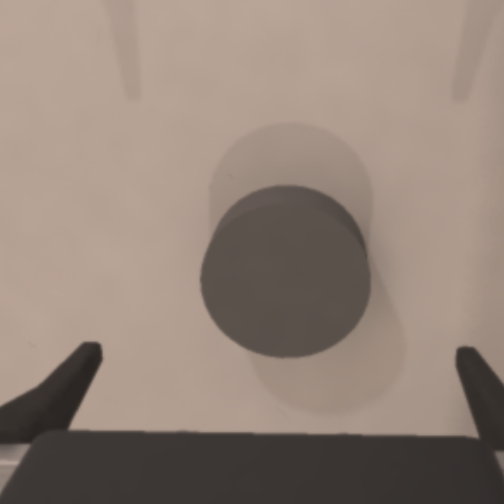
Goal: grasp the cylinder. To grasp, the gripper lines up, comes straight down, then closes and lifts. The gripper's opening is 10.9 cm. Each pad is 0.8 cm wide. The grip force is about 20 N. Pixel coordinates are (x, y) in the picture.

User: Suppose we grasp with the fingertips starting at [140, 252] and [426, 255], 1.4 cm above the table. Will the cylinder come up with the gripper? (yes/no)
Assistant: yes
